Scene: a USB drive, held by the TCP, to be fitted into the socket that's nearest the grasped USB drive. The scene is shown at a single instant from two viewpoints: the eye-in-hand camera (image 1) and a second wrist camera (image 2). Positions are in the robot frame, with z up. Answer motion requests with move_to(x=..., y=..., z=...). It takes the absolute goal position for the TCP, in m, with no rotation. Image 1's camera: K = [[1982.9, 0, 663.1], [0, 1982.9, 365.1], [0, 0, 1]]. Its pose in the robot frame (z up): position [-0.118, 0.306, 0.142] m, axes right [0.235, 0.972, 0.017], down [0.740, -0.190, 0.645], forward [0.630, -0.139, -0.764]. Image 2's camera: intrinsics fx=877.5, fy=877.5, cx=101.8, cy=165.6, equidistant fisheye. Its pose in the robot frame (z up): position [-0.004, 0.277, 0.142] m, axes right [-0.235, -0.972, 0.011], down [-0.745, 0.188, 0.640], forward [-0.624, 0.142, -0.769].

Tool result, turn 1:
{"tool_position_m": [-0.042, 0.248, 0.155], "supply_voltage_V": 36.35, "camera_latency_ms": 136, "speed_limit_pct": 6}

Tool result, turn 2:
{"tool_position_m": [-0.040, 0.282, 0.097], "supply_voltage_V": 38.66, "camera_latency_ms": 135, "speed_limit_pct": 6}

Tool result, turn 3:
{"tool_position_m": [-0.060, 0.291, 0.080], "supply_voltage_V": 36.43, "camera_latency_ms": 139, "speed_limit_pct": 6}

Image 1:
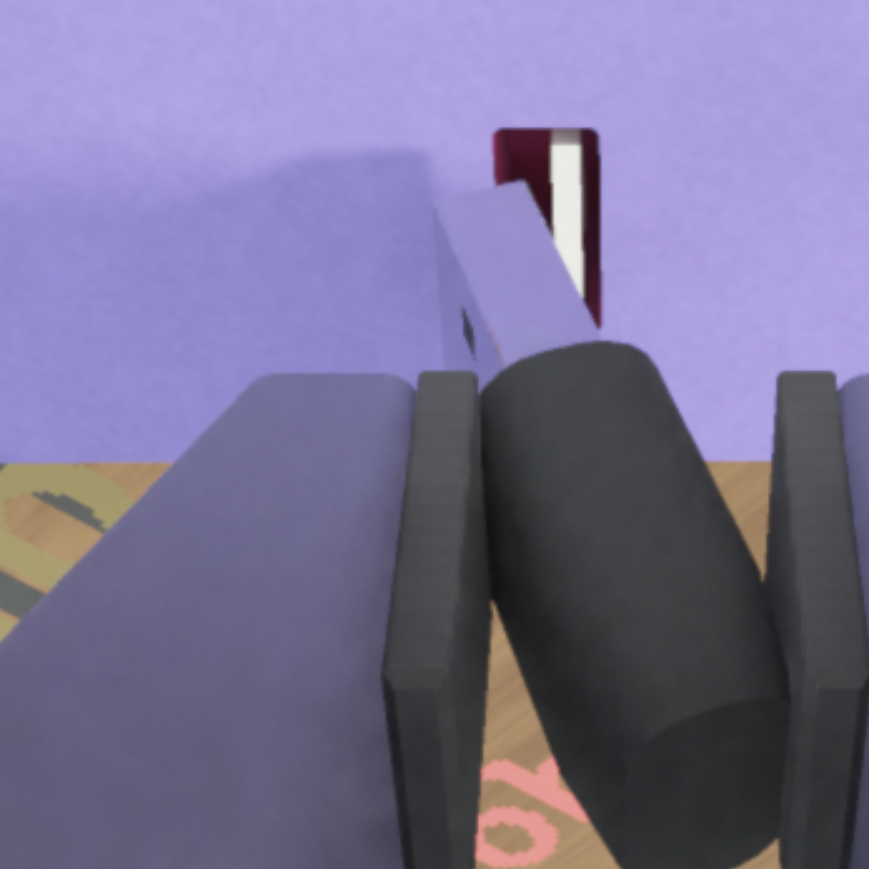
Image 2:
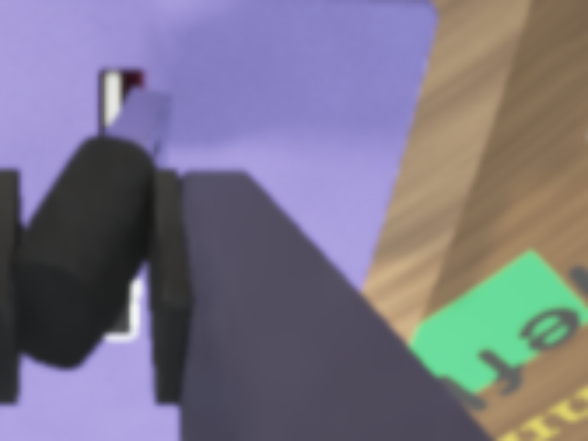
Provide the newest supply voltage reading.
36.43 V
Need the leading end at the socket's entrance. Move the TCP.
move_to(x=-0.059, y=0.294, z=0.076)
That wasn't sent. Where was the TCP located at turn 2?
[-0.040, 0.282, 0.097]
